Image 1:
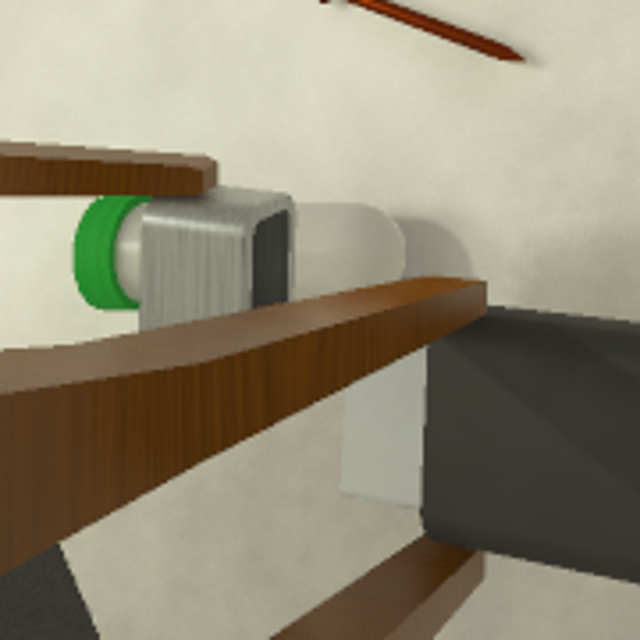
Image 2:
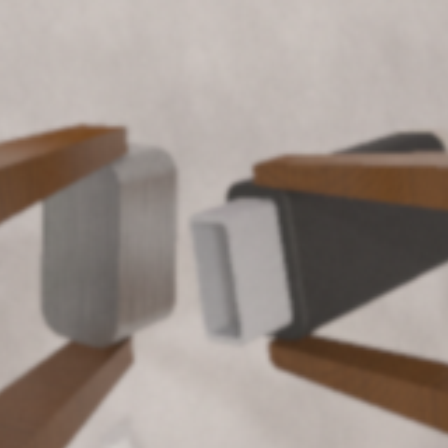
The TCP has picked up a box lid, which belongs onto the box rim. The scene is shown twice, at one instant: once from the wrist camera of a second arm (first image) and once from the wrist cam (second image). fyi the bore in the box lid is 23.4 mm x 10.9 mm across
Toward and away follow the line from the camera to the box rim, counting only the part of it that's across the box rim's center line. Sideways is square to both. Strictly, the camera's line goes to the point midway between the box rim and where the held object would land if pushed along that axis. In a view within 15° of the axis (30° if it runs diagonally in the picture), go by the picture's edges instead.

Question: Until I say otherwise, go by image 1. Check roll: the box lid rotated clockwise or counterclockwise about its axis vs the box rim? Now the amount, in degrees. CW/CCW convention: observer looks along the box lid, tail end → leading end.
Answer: Clockwise, 9°

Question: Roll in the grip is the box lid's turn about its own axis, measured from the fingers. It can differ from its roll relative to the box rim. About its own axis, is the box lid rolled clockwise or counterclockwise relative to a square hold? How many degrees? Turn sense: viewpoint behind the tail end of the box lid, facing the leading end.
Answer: 0°

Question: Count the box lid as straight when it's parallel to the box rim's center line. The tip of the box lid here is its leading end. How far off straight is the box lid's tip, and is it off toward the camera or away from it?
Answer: 10°, away from the camera

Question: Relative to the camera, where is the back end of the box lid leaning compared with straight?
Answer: Toward the camera
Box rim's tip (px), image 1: (363, 403)
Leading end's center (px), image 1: (270, 297)
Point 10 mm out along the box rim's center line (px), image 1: (301, 393)
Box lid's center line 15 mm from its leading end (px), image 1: (175, 283)
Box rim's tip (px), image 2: (216, 279)
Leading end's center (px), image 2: (139, 229)
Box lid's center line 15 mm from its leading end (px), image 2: (82, 246)
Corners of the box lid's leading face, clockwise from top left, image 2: (104, 138), (179, 149), (176, 326), (100, 305)
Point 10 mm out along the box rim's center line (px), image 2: (177, 294)
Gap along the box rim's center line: 16 mm
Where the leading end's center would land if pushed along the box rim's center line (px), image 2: (204, 207)
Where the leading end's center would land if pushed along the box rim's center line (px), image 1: (370, 309)

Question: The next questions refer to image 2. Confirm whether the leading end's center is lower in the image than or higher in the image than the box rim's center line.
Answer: Higher
